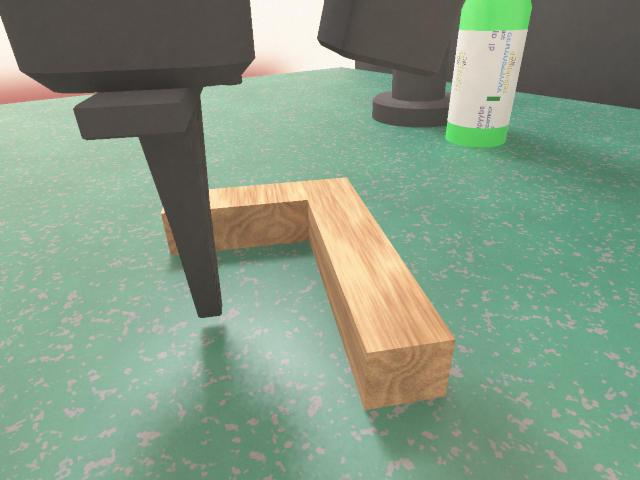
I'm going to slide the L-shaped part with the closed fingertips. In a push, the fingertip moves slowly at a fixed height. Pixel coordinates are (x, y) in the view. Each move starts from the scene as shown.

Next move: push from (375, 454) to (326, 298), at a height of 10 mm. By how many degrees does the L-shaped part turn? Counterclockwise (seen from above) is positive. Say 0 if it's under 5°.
0

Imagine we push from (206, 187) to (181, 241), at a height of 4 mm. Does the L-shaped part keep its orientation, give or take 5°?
No.

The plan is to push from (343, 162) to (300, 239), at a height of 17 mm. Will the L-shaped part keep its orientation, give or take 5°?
Yes

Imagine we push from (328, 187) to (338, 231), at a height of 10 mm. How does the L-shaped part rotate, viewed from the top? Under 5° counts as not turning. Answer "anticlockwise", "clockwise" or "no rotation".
clockwise

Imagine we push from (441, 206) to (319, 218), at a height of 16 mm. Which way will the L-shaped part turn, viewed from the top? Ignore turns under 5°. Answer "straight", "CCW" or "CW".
CCW

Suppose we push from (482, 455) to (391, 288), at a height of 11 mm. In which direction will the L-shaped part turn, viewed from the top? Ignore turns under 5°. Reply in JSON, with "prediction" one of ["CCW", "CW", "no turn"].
{"prediction": "CCW"}

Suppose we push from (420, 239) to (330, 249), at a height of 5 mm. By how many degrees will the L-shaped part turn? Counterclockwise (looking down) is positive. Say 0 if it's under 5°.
0

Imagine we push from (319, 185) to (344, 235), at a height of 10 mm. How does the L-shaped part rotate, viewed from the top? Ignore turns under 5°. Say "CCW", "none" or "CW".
CW

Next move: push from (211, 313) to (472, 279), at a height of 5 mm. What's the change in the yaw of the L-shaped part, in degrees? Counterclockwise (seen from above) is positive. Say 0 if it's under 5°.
42
